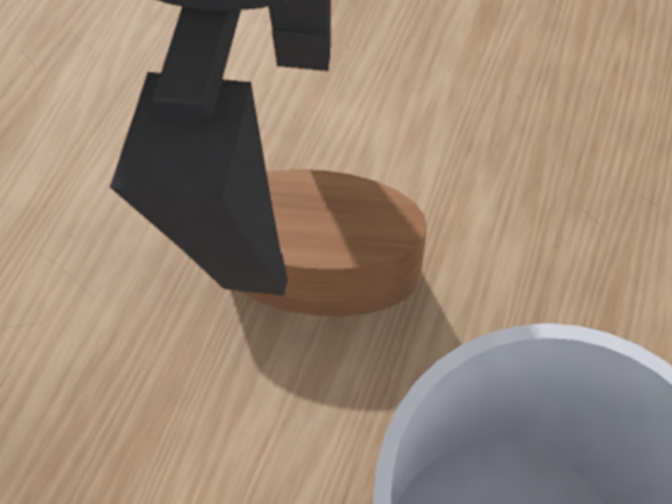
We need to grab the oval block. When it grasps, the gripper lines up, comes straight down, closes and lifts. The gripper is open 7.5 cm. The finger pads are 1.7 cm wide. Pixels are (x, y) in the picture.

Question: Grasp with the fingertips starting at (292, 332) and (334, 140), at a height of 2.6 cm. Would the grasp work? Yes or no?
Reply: Yes
